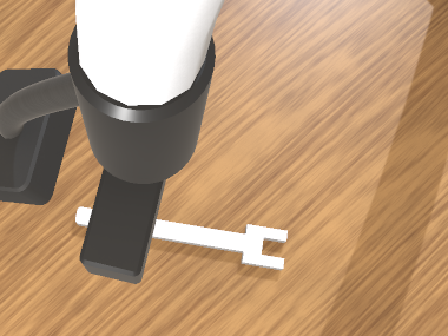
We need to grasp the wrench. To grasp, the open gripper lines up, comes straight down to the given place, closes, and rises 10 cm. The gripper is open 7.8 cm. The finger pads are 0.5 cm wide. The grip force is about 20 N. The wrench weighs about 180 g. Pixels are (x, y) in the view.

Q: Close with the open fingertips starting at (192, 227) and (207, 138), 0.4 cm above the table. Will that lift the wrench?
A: No.
